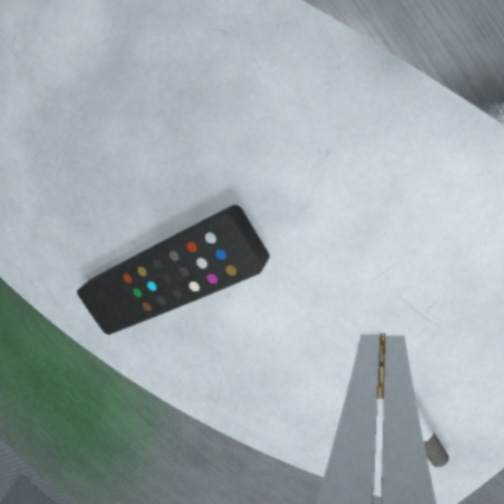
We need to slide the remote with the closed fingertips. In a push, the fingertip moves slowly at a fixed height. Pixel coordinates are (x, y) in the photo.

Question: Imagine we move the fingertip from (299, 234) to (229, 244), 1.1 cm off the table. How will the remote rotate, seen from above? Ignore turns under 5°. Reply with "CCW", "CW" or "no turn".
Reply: no turn
